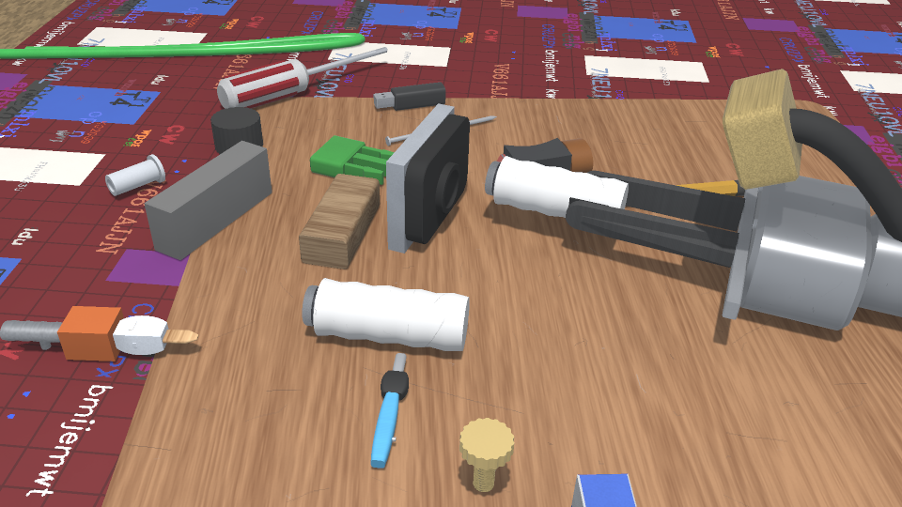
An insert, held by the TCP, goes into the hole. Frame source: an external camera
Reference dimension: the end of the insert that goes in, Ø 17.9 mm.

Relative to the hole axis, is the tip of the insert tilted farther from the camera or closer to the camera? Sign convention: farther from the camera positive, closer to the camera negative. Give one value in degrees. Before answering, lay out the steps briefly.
If it were straight, the insert would be seen about 76° from end-on
It's seen about 76° from end-on
Its back end leans 76 - 76 = 0°
Final answer: 0

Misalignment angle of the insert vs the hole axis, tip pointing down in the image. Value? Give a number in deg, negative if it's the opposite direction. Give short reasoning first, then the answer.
Tip at (490, 177)
50 mm back along its center line: (583, 198)
If it were straight, that would be at (583, 198)
The difference has a component of 0.0 px up in the image
At about 1.99 px/mm, that's 0.0 / 1.99 = 0.0 mm
Its back end leans asin(0.0 / 50) = 0° that way
Final answer: 0

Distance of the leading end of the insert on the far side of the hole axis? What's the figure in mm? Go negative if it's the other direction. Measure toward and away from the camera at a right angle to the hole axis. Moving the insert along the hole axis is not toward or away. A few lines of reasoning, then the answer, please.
Tip at (490, 177), hole at (451, 189)
Gap along the axis ≈ 14.3 mm
Pushed straight in, it lands at (464, 171)
Its miss has a component of 8.7 px farther from the camera
Scale that way ≈ 0.55 px/mm
Offset = 8.7 / 0.55 = 15.8 mm
Final answer: 15.8

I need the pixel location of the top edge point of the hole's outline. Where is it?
(456, 169)

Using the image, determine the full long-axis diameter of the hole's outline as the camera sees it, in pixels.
40 px

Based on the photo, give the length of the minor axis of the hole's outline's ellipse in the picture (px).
11 px

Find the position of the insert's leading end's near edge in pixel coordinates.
(486, 176)

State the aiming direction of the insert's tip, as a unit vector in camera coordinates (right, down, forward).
[-0.93, -0.23, 0.27]
